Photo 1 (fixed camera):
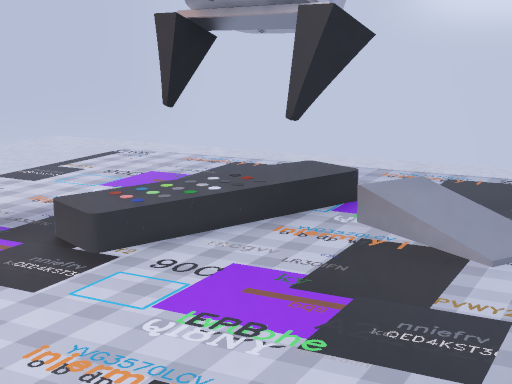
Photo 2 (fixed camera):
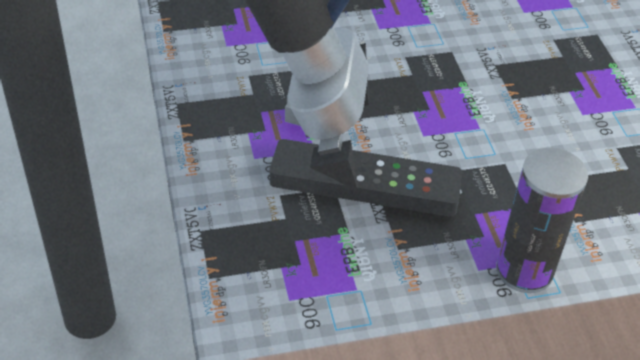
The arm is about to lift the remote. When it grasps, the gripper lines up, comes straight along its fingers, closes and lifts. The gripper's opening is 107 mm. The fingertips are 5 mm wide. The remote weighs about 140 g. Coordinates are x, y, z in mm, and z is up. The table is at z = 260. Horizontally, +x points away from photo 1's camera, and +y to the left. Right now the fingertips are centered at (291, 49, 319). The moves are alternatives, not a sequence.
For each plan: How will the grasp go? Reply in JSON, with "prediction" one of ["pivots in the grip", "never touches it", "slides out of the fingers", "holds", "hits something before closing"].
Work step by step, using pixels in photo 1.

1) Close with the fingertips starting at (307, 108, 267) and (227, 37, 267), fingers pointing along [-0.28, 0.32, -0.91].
Open fingertips: (130, 195) and (244, 227)
Their height above the table: 7 mm
Way in: clear.
The fingers overlap it by 15 mm from their tips.
Width at the pads: 49 mm
Once gripped, the pads press on it head-on.
Weight: about 140 g
Center of mass: (220, 199)
The pads can hold that.
Answer: {"prediction": "holds"}

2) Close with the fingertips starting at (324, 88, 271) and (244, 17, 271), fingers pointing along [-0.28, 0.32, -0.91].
Open fingertips: (166, 183) and (283, 212)
Their height above the table: 11 mm
Way in: clear.
The fingers overlap it by 11 mm from their tips.
Width at the pads: 49 mm
Once gripped, the pads press on it head-on.
Weight: about 140 g
Center of mass: (220, 199)
The pads can hold that.
Answer: {"prediction": "holds"}

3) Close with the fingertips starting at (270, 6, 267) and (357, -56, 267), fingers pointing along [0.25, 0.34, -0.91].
Open fingertips: (299, 207) and (384, 177)
Their height above the table: 7 mm
Way in: clear.
The fingers overlap it by 11 mm from their tips.
They meet a corner or a slope.
That's too steep for friction to hold.
Answer: {"prediction": "slides out of the fingers"}

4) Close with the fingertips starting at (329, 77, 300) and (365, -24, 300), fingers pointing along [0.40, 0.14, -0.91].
Open fingertips: (182, 137) and (335, 129)
Their height above the table: 40 mm
Way in: clear.
Between the pads: nothing. They close 44 mm to the side of it.
Answer: {"prediction": "never touches it"}

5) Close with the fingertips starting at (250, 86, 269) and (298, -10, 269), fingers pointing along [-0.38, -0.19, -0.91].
Open fingertips: (152, 214) and (323, 193)
Their height above the table: 9 mm
Way in: a finger hits the remote at (148, 193).
Answer: {"prediction": "hits something before closing"}

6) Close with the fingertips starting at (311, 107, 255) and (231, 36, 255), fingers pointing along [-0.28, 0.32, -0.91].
Open fingertips: (133, 213) and (246, 249)
Their height above the table: -5 mm
Way in: a finger hits the table at (138, 204).
Answer: {"prediction": "hits something before closing"}
